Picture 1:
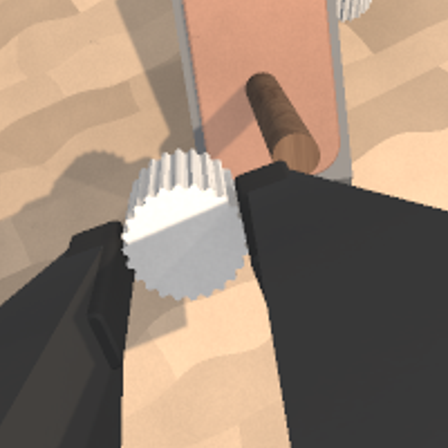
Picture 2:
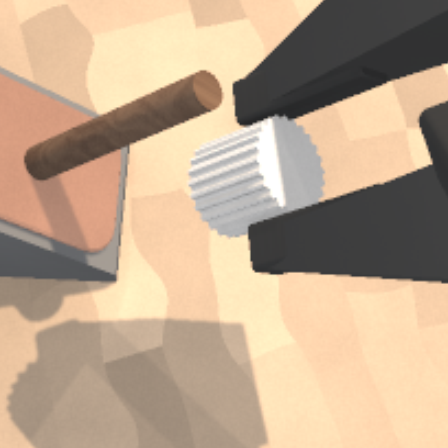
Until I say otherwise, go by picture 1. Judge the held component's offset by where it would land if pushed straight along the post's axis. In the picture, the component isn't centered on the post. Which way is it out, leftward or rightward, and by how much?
Leftward, 22.2 mm

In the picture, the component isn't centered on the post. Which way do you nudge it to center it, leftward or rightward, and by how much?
Rightward, 22.2 mm

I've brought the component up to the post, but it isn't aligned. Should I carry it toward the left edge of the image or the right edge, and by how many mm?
The right edge, 22.2 mm

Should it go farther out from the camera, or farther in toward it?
Farther in toward the camera, 3.4 mm.

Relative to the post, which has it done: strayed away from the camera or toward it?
away
